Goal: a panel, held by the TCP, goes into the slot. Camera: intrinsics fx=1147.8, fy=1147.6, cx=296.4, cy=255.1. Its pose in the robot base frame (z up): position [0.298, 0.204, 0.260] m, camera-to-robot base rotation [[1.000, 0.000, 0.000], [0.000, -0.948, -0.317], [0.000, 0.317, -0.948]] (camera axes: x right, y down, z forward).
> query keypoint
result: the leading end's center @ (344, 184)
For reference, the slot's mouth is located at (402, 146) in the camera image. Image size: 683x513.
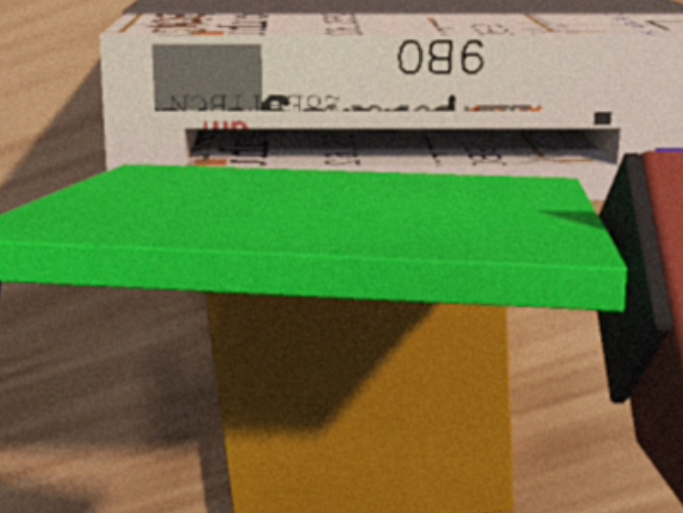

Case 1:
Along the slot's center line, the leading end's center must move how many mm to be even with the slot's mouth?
Hard to tell from nearly end-on: probably 1 to 19 mm. A look from the side would settle it.
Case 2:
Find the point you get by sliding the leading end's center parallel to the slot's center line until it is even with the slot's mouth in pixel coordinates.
(341, 161)
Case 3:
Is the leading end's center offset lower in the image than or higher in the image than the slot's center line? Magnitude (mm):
2 mm lower
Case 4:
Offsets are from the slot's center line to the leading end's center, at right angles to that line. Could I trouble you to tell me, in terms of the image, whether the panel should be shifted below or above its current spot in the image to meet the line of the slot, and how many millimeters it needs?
Above, 2 mm
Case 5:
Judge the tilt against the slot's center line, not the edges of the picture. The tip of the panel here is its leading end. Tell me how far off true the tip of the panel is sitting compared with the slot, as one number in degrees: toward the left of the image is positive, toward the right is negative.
-9°
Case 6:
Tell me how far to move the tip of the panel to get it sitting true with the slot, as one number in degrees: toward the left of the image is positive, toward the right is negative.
9°
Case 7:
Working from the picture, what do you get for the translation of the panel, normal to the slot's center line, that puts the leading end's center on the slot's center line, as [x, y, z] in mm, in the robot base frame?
[9.3, 2.3, 0.0]
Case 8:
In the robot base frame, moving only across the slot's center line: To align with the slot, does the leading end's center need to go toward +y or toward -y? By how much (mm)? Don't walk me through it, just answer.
2 mm +y
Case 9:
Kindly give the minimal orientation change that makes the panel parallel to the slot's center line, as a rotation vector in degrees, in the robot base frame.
[7, 9, 0]
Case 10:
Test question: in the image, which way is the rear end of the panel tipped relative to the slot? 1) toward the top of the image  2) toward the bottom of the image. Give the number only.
1
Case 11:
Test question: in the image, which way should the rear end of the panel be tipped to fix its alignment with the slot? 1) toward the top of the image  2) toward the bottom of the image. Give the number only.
2
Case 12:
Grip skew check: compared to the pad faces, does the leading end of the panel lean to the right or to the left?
right
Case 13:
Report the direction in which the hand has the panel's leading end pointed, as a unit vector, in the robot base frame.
[0.16, -0.11, -0.98]
